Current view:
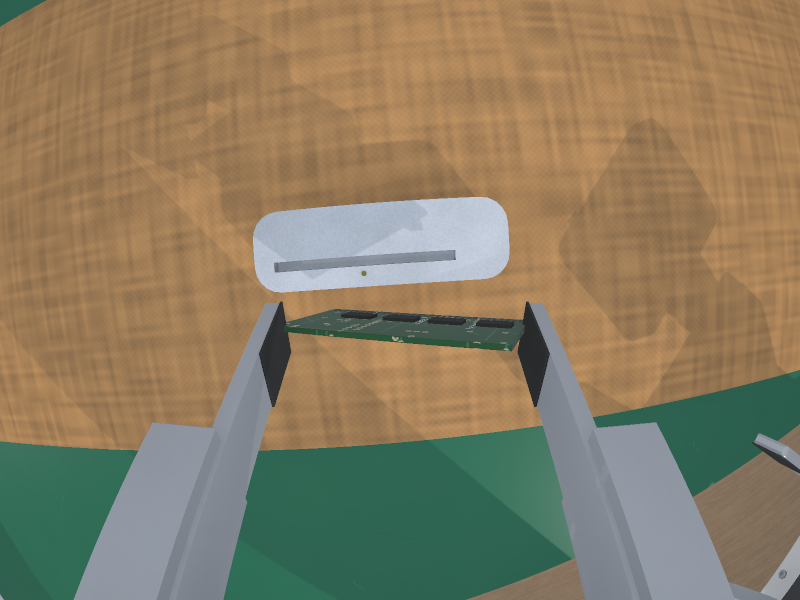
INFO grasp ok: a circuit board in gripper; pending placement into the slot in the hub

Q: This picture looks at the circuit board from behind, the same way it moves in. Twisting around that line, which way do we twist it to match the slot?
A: Counterclockwise.
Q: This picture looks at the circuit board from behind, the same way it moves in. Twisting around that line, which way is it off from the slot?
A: Clockwise.
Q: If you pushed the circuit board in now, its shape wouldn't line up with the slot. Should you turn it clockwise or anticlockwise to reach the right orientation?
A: Turn it anticlockwise.
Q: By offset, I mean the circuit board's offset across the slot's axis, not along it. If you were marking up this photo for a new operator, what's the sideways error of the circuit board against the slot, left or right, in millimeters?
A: Right, 21.9 mm
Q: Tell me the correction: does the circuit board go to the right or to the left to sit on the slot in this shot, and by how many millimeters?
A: To the left, 21.9 millimeters
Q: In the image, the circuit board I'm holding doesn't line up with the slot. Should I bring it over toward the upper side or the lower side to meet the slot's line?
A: upper
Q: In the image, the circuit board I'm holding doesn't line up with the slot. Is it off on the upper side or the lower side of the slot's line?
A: lower
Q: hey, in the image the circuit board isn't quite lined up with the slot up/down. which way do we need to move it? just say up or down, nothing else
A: up
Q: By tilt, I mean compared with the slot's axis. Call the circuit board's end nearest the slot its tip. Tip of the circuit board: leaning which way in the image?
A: Right
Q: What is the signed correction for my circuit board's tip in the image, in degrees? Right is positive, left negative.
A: -21°
